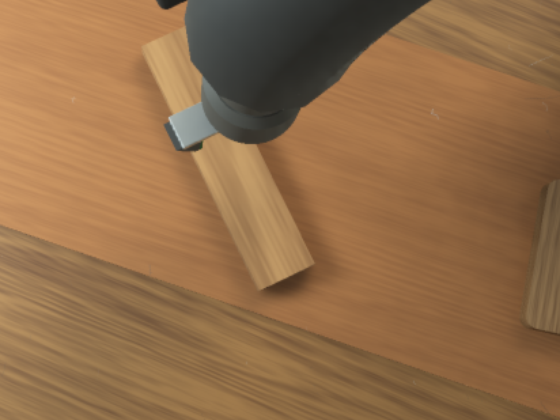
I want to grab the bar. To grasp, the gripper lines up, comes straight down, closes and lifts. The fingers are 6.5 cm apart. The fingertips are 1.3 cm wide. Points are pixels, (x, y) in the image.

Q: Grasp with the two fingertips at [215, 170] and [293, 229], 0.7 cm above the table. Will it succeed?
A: No.
